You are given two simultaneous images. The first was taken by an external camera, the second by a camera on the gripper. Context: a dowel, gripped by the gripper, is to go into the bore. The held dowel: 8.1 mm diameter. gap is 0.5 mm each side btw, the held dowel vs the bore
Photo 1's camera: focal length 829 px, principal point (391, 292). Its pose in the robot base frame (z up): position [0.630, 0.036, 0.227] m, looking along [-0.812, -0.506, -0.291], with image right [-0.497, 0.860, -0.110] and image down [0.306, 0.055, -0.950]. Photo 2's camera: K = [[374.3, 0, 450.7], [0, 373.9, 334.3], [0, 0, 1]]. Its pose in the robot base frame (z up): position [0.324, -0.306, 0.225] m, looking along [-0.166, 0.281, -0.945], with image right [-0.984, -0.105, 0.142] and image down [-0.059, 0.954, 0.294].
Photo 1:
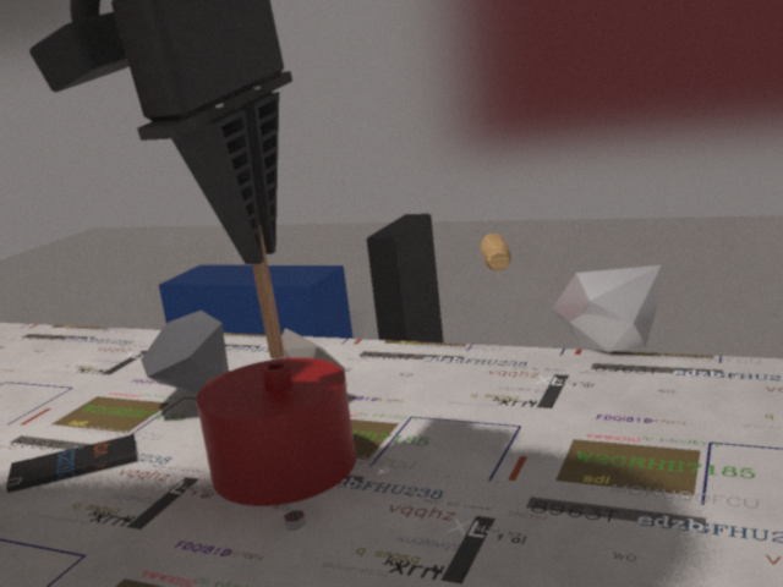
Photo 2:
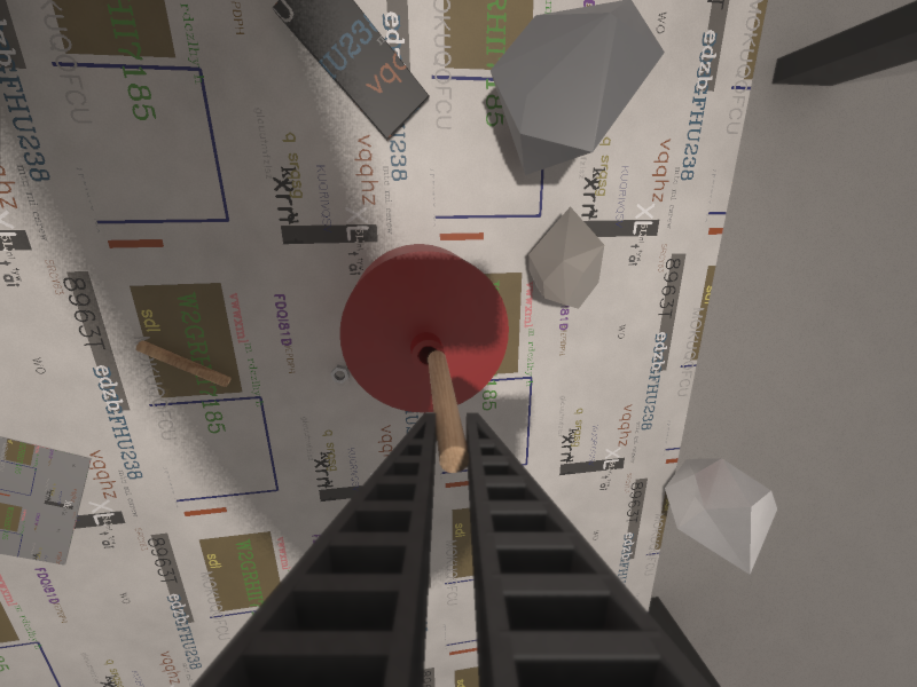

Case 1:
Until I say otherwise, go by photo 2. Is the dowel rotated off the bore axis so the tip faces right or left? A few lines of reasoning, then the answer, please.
Tip at (437, 359)
50 mm back along its center line: (446, 414)
If it were straight, that would be at (453, 414)
The difference has a component of 6.6 px left
At about 3.09 px/mm, that's 6.6 / 3.09 = 2.1 mm
Its tail end leans asin(2.1 / 50) = 2° that way, so its tip points right
=> right
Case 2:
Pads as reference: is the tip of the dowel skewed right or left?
left
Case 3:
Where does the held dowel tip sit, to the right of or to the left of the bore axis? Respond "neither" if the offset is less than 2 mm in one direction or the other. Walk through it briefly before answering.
Tip at (437, 359), bore at (428, 355)
Gap along the axis ≈ 5.1 mm
Pushed straight in, it lands at (435, 355)
Its miss has a component of 7.4 px right
Scale that way ≈ 2.16 px/mm
Offset = 7.4 / 2.16 = 3.4 mm
=> right
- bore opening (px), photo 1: (275, 366)
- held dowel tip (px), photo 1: (277, 355)
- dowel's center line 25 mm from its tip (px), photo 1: (269, 313)
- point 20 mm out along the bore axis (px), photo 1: (269, 332)
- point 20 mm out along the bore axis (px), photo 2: (432, 372)
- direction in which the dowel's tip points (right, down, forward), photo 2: [-0.10, -0.30, 0.95]
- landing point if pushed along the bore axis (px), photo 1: (278, 364)
